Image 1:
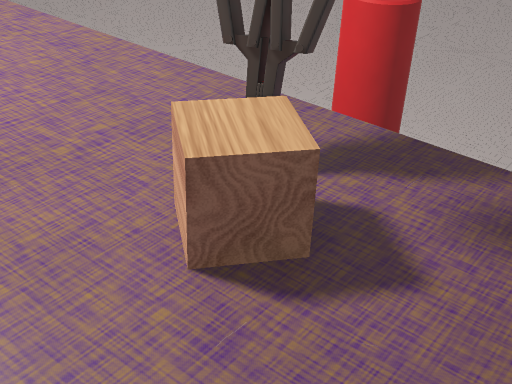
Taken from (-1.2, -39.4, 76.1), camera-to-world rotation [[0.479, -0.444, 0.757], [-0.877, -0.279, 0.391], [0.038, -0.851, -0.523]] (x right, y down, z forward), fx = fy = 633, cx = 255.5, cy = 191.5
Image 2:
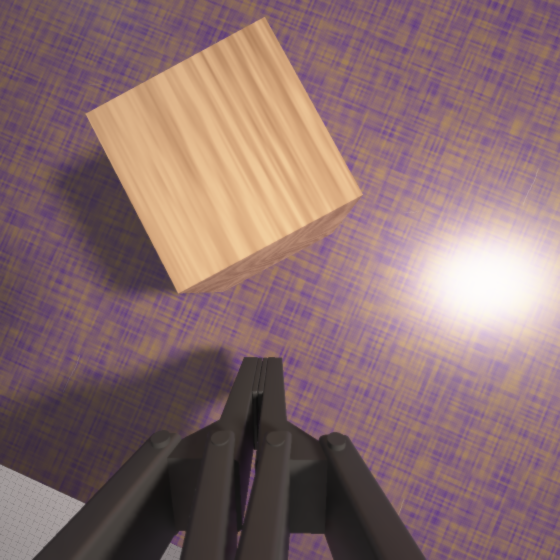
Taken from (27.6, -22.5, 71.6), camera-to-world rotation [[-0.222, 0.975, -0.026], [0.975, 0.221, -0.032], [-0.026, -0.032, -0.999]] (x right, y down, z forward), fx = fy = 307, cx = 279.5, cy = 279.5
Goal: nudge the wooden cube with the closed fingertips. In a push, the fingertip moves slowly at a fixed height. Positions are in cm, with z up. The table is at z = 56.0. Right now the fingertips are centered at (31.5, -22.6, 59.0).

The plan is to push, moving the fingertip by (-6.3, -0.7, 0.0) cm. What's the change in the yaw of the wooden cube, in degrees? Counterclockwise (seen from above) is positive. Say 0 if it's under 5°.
15
